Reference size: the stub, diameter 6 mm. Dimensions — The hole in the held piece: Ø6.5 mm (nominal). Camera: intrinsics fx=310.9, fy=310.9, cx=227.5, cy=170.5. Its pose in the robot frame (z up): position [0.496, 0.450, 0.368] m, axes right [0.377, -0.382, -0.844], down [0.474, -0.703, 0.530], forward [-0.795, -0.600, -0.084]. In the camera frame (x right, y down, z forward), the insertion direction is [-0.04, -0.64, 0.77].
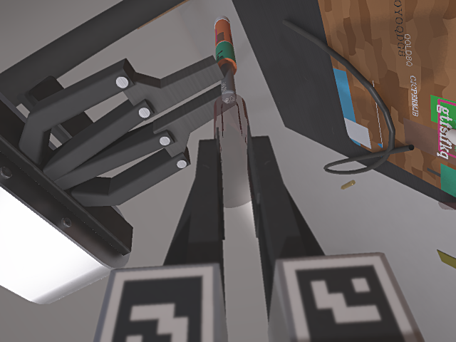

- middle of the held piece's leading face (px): (229, 107)
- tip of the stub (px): (229, 97)
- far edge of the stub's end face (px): (229, 103)
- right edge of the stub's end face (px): (235, 96)
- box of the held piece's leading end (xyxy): [213, 92, 246, 121]
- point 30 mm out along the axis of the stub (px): (233, 139)
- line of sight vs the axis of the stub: 26°
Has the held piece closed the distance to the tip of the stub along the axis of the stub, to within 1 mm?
no
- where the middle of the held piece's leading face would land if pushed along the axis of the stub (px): (228, 92)
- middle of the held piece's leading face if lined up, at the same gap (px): (230, 112)
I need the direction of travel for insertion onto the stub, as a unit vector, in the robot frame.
[-0.93, 0.00, -0.37]
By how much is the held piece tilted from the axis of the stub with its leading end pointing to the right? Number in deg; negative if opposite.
0
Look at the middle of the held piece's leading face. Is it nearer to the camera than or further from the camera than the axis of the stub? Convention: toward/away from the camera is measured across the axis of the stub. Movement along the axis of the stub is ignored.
nearer
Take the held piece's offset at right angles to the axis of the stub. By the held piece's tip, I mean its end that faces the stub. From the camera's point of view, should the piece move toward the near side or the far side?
Toward the far side.
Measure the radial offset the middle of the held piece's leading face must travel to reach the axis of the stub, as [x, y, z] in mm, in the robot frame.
[-0.2, -1.9, 0.4]
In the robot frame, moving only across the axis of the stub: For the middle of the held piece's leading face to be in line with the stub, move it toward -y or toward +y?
-y
